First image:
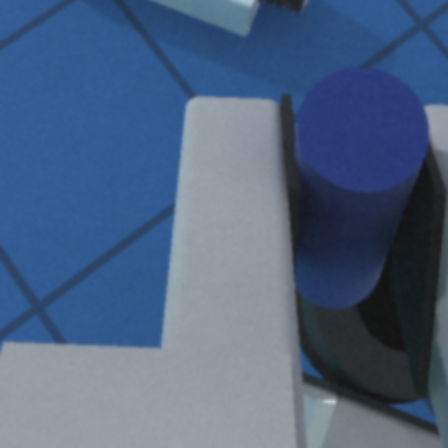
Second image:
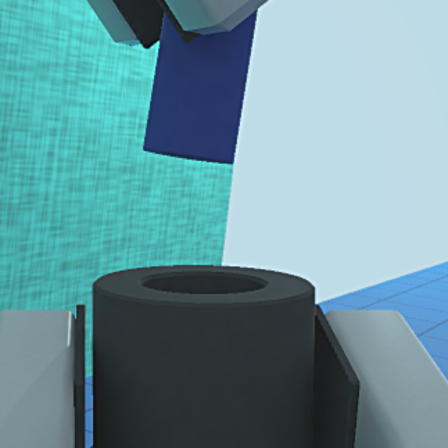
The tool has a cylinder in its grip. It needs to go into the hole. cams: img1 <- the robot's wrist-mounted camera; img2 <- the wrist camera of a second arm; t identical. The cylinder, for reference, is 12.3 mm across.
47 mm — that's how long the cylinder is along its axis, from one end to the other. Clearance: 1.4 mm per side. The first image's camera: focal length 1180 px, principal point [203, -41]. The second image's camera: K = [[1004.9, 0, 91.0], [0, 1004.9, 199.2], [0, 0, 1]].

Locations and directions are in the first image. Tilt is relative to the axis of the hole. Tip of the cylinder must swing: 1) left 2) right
1
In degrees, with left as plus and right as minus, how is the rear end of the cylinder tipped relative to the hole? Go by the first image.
+2°
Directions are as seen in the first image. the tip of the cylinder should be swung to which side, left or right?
left
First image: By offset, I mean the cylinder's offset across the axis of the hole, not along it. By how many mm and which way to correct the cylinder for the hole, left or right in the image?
11.9 mm right
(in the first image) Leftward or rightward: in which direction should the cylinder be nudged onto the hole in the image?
Rightward
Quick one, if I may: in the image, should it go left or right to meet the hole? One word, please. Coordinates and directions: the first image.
right
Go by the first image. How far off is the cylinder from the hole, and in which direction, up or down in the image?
3.8 mm up
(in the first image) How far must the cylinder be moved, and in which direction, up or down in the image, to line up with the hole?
3.8 mm down
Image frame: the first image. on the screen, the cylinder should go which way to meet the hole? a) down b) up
a
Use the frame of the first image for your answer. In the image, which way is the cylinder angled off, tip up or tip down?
Tip down
